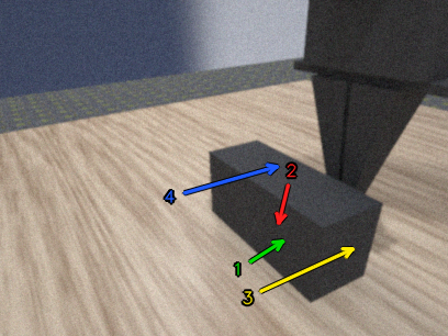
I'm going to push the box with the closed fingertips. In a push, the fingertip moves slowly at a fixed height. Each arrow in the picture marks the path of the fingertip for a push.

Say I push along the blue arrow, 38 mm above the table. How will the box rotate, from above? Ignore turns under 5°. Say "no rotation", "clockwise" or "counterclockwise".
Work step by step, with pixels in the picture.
The push goes from [184, 193] to [276, 166].
In the picture, it goes mostly right.
The center of mass is at [279, 208]. Projected to the push's height, it's at [280, 200].
The push's line passes above the center of mass.
Pushing right, above the center of mass, turns it clockwise.
Answer: clockwise
